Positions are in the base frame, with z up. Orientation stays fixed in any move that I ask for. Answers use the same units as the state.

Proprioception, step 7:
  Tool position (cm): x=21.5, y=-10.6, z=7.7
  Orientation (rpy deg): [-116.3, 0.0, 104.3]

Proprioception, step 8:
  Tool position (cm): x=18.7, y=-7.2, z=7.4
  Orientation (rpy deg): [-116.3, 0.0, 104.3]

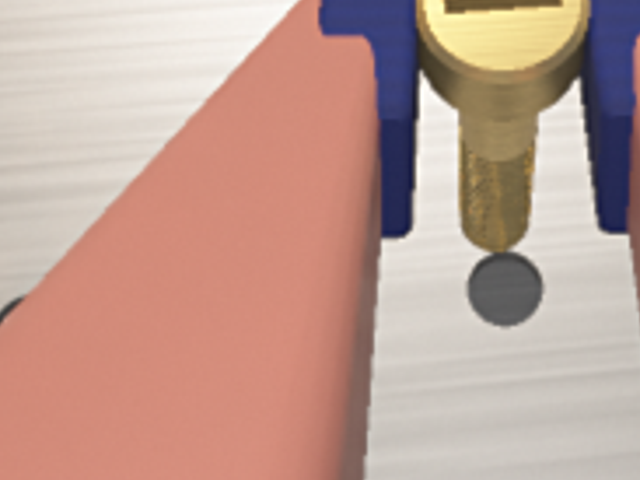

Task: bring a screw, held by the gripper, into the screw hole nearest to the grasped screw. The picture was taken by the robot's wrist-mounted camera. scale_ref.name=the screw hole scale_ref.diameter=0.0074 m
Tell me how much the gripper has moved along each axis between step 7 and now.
x=-2.8, y=3.4, z=-0.3
